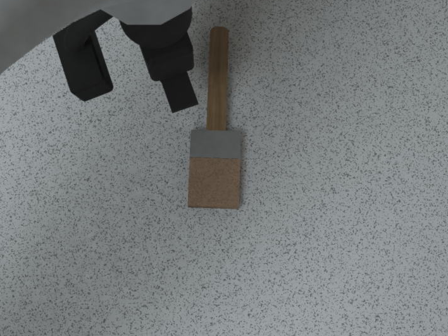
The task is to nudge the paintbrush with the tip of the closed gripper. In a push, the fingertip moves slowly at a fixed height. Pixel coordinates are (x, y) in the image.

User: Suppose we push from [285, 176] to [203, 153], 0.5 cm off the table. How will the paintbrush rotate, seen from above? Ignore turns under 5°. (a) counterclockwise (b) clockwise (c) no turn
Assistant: b
